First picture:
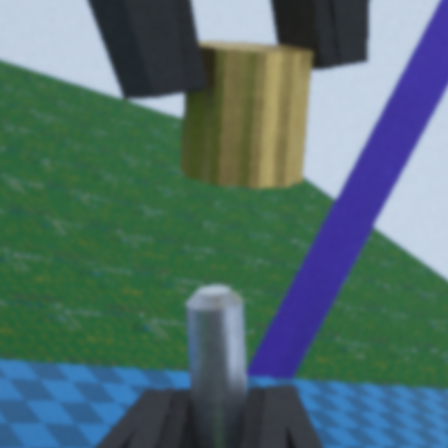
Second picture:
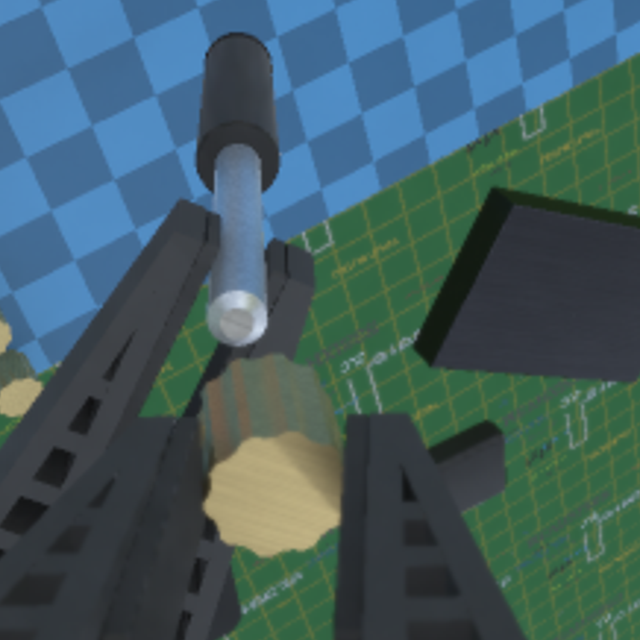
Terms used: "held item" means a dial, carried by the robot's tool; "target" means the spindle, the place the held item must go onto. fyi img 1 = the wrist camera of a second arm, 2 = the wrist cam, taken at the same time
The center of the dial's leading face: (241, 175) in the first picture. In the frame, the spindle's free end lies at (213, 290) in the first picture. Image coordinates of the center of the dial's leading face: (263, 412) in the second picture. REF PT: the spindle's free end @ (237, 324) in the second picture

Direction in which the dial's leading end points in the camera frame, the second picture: [-0.20, -0.40, 0.89]
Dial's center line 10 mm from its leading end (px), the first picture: (246, 93)

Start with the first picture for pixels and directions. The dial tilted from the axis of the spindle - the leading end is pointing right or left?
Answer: Left
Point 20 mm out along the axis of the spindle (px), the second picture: (237, 401)

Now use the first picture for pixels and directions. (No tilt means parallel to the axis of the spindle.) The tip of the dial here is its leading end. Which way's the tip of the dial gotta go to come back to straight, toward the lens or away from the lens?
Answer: Toward

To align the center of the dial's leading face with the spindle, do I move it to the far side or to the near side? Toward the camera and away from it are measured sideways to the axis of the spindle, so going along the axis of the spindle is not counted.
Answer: Far side
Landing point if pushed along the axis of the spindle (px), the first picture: (246, 294)
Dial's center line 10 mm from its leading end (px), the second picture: (273, 463)
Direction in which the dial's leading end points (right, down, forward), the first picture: [-0.08, 0.97, 0.24]
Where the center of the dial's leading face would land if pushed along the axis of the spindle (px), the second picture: (261, 352)
